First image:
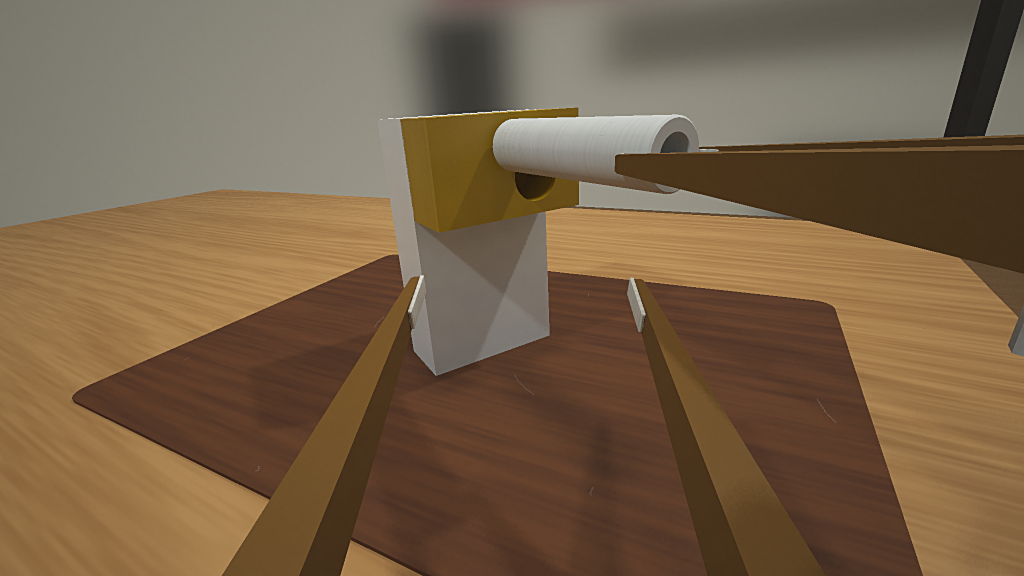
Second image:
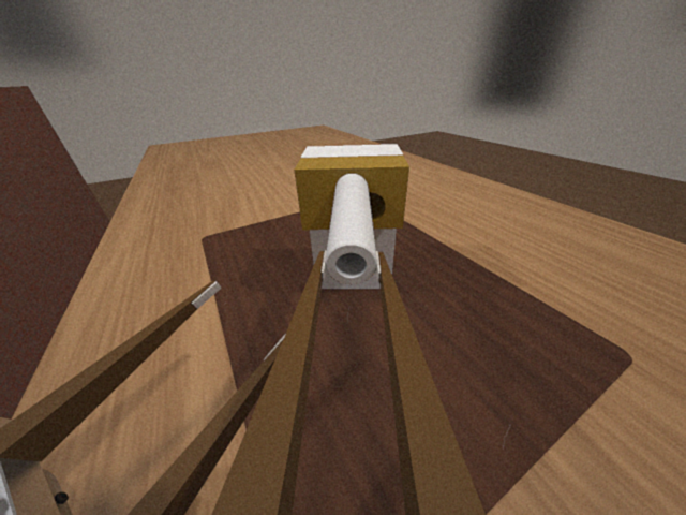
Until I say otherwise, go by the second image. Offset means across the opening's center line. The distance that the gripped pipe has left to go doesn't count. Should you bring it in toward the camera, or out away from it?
Out away from it

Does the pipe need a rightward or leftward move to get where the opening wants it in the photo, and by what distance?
Rightward, 12 mm

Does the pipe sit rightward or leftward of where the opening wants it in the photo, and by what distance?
Leftward, 12 mm

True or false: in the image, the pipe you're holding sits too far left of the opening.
True
